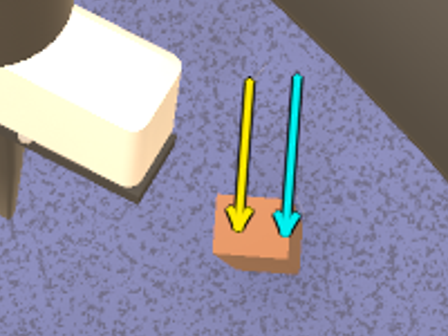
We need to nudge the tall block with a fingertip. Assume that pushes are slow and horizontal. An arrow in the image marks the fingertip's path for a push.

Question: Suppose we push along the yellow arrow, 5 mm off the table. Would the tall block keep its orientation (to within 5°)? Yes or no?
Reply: No
